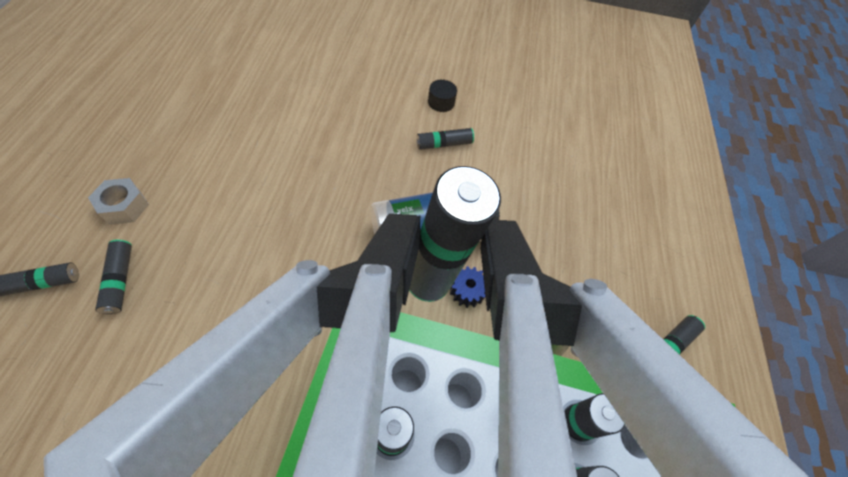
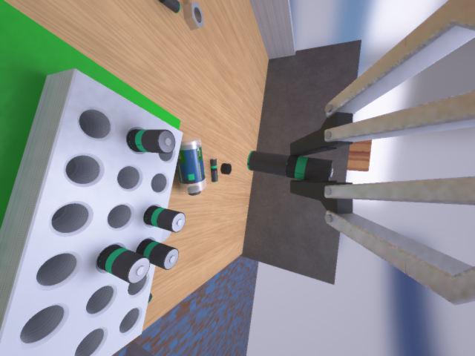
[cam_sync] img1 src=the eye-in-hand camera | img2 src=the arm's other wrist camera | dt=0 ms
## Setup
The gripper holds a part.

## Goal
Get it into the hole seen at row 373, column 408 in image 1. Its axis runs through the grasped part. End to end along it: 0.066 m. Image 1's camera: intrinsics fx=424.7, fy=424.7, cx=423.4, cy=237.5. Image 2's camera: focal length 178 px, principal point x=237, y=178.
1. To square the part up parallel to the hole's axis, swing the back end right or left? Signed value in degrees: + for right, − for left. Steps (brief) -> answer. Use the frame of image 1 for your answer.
Leading end at x=428, y=280
50 mm back along its center line: x=456, y=220
If it were straight, that would be at x=444, y=210
The difference has a component of 13.8 px right
At about 3.36 px/mm, that's 13.8 / 3.36 = 4.1 mm
Its back end leans asin(4.1 / 50) = 5° that way, so its leading end points left
Answer: -5
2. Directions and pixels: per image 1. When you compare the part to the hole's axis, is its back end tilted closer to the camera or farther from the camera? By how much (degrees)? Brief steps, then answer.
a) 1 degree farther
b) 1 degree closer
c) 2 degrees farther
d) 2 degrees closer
If it were straight, the part would be seen about 25° from end-on
It's seen about 23° from end-on
Its back end leans 25 - 23 = 2° closer to the camera, so its leading end points farther from the camera
Answer: d
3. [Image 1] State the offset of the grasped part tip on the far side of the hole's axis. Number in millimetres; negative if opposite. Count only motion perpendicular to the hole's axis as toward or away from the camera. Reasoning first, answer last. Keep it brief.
Image 1: leading end at x=428, y=280, hole at x=408, y=373
Image 2: leading end at x=251, y=160, hole at x=167, y=151
Let g be the gap along the axis, d the offset away from image 1's camera, and s the offset to the right in image 1
s ≈ -1.3 mm
In image 1 it looks 36.2 mm out along the axis: 0.22 g + 0.97 d + 0.01 s = 36.2
In image 2 it looks 71.1 mm out along the axis: 0.7 g + 0.7 d - 0.15 s = 71.1
Solving: g = 82.7 mm, d = 18.6 mm
Answer: +18.6
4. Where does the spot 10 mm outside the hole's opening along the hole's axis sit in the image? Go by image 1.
x=410, y=369
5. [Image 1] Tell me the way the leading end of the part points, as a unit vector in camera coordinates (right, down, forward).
[-0.16, 0.44, 0.88]
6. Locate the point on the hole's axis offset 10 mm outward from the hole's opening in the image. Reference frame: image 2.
x=174, y=152
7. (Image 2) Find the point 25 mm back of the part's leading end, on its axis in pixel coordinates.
x=278, y=164
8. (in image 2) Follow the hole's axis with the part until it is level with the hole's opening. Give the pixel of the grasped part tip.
x=179, y=155
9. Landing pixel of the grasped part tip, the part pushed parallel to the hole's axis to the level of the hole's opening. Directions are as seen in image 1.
x=414, y=341
